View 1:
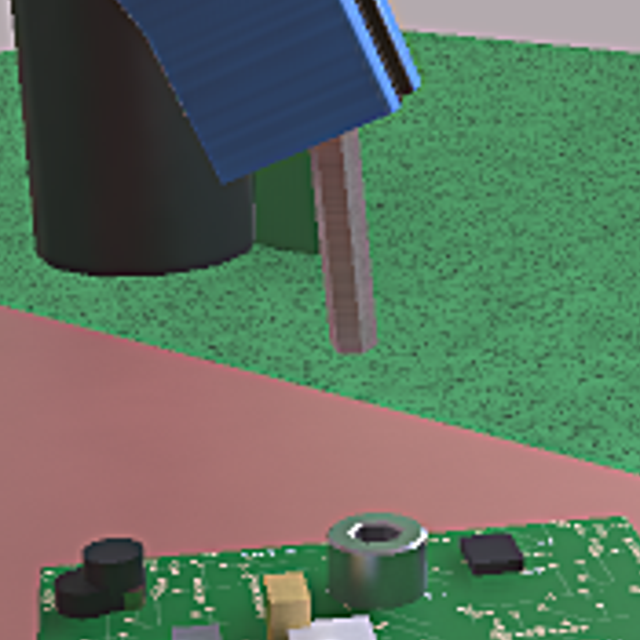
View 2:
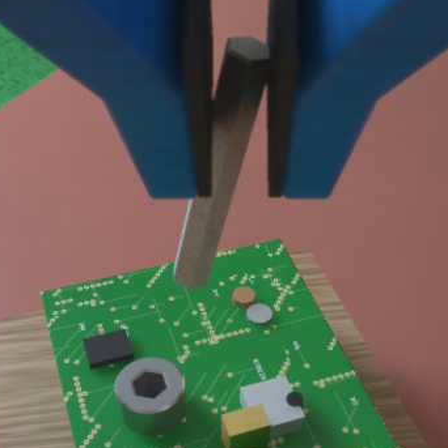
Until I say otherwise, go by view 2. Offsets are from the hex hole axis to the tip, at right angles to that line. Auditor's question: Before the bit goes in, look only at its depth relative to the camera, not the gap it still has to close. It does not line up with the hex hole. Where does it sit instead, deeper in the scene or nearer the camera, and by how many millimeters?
Nearer the camera, 2 mm

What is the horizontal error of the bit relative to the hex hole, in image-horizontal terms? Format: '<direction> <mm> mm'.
right 8 mm

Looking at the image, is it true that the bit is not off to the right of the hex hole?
No

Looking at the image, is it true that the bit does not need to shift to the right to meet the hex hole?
Yes

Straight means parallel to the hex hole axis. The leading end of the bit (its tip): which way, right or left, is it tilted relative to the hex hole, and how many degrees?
Left, 12°

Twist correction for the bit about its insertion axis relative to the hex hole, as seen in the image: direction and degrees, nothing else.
counterclockwise 19°

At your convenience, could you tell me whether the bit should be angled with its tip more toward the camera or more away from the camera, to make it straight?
Toward
